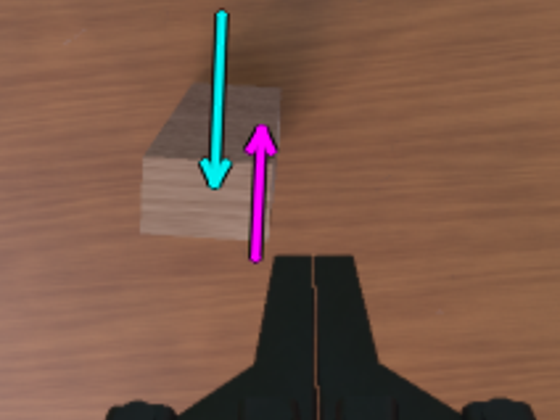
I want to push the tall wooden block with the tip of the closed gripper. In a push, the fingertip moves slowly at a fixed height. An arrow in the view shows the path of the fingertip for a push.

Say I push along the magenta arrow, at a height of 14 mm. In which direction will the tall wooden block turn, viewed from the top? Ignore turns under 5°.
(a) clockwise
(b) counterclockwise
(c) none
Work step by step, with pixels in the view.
The push goes from (255, 258) to (261, 129).
In the view, it goes mostly up.
The center of mass is at (223, 148). Projected to the push's height, it's at (233, 120).
The push's line passes right of the center of mass.
Pushing up, right of the center of mass, turns it counterclockwise.
Answer: b
